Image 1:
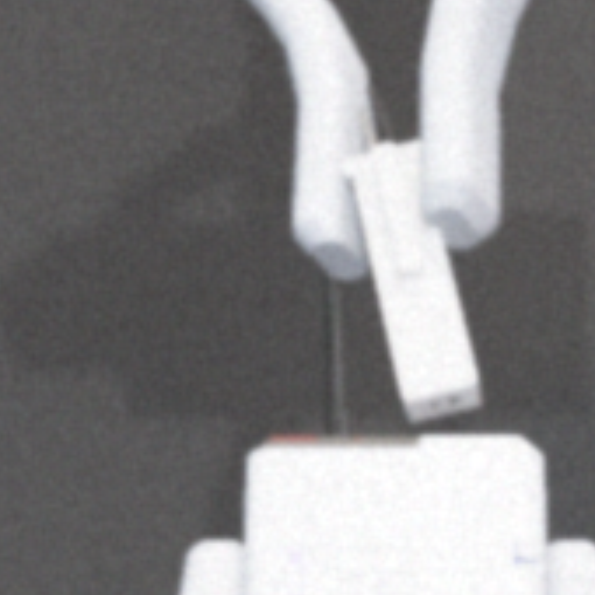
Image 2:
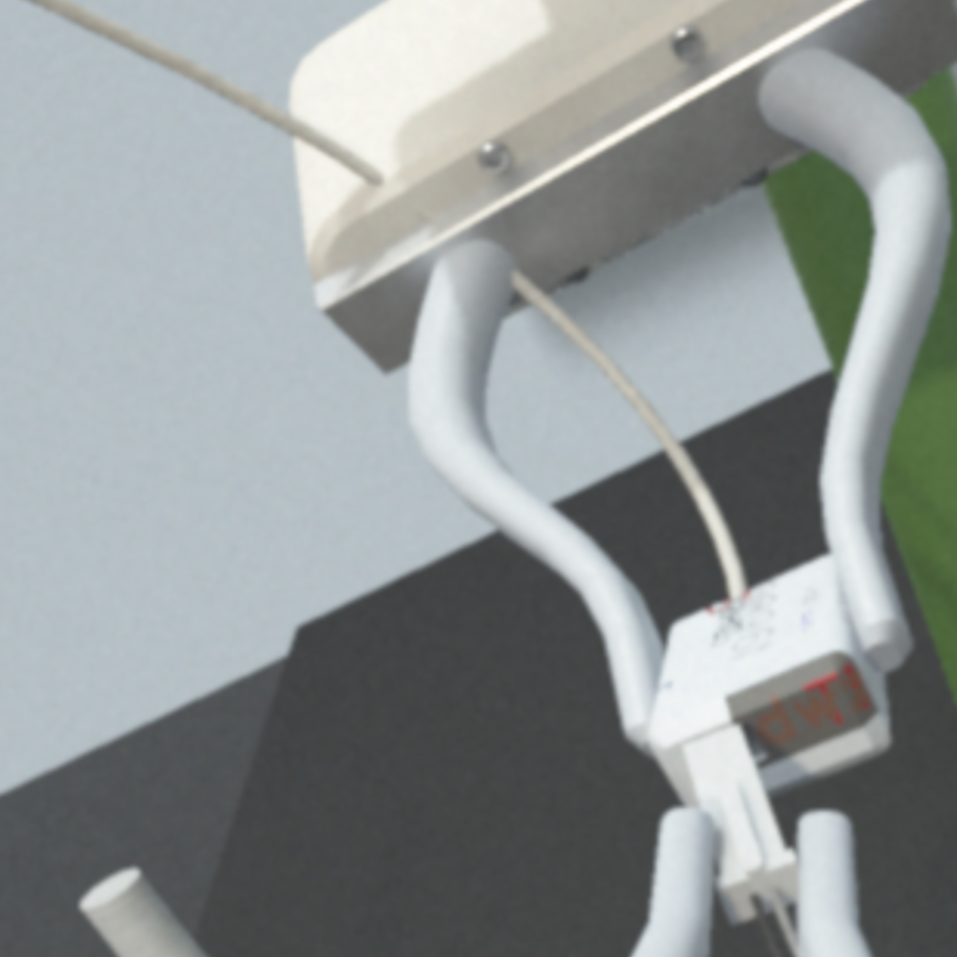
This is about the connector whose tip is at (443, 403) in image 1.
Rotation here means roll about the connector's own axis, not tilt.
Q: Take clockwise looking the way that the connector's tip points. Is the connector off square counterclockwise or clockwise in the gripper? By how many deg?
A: Counterclockwise, 18.5°
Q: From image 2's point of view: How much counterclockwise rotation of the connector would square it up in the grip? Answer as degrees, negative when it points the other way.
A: -18.5
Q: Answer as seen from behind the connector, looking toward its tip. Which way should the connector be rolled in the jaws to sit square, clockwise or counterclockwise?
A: Clockwise
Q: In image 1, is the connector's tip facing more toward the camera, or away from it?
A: Toward
